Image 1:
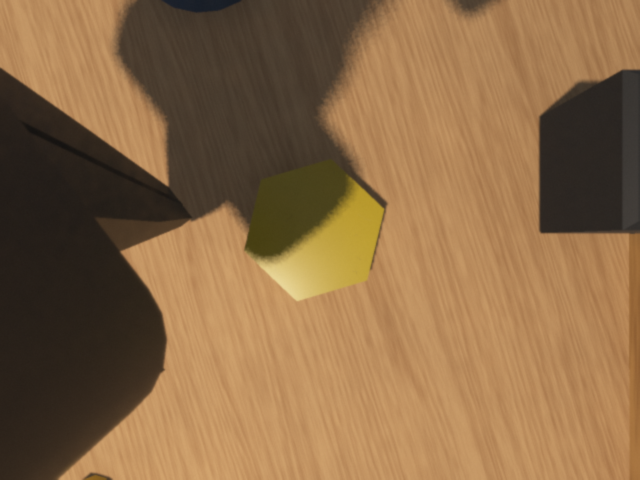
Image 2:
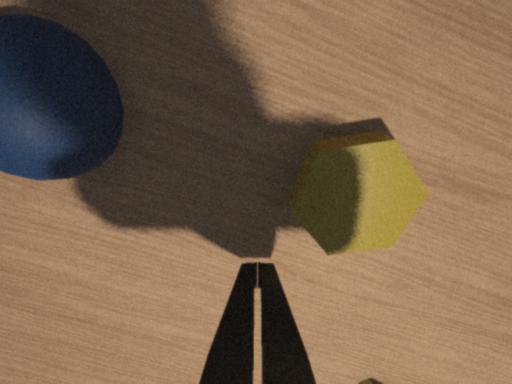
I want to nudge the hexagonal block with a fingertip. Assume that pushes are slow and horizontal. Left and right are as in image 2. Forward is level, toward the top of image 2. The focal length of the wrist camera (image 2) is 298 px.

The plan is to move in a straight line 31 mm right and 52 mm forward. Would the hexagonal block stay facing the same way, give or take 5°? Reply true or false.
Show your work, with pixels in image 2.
The push goes from [257, 266] to [322, 179].
In image 2, it goes mostly up.
The center of mass is at [353, 194].
The push's line passes left of the center of mass.
Pushing up, left of the center of mass, turns it clockwise.
Answer: false
